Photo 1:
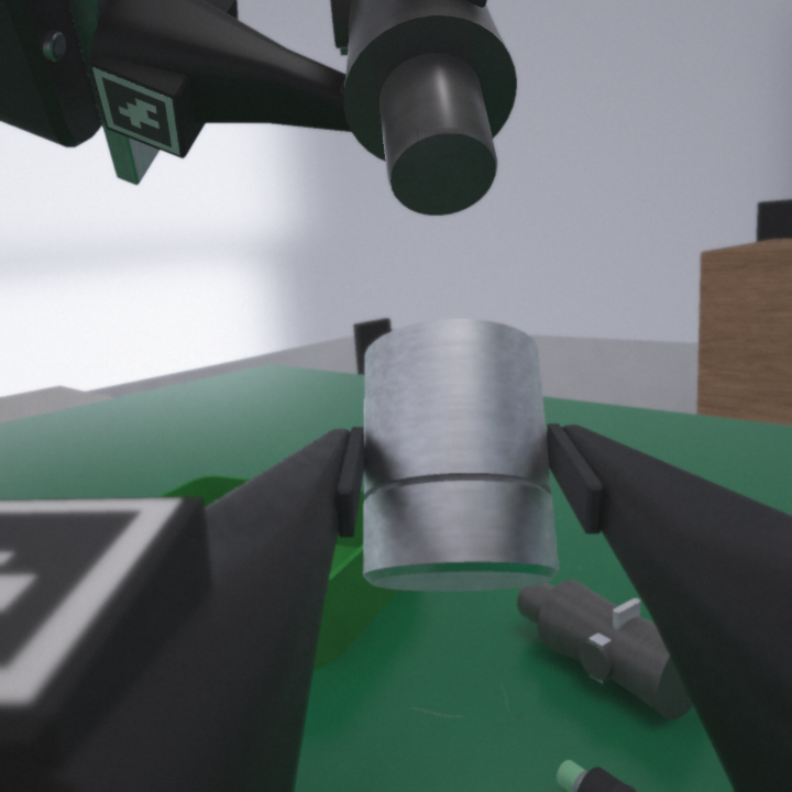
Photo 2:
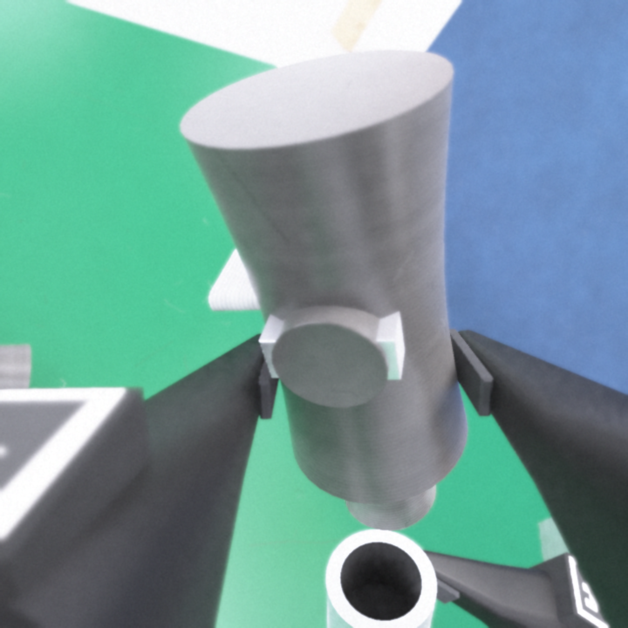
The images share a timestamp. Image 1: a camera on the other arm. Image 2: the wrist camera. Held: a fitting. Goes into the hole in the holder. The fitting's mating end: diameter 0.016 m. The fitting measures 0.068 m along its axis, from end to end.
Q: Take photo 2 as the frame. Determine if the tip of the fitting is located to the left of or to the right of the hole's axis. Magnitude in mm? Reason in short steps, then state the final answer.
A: Tip at [389, 490], hole at [380, 578]
Gap along the axis ≈ 28.6 mm
Pushed straight in, it lands at [381, 579]
Its miss has a component of 1.1 px to the right
Scale that way ≈ 4.99 px/mm
Offset = 1.1 / 4.99 = 0.2 mm
So: 0.2 mm right
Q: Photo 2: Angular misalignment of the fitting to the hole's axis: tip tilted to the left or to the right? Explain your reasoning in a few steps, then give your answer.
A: Tip at [389, 490]
50 mm back along its center line: [342, 244]
If it were straight, that would be at [411, 229]
The difference has a component of 66.3 px to the left
At about 8.35 px/mm, that's 66.3 / 8.35 = 7.9 mm
Its tail end leans asin(7.9 / 50) = 9° that way, so its tip points to the right
So: right
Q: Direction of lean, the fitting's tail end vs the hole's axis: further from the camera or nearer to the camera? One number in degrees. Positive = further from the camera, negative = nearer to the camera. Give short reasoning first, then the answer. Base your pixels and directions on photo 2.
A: If it were straight, the fitting would be seen about 37° from end-on
It's seen about 34° from end-on
Its tail end leans 37 - 34 = 3° nearer to the camera, so its tip points further from the camera
So: -3
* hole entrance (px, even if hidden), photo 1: [450, 358]
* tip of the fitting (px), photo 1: [443, 177]
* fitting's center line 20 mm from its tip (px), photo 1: [428, 88]
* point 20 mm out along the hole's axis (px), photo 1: [445, 228]
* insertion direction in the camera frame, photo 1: [0.01, 0.93, -0.36]
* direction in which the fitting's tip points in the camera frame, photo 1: [0.08, 0.86, -0.50]
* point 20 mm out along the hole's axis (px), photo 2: [385, 519]
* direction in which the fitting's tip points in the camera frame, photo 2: [0.19, 0.78, 0.60]
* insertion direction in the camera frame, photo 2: [0.03, 0.82, 0.58]
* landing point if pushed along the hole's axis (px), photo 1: [451, 358]
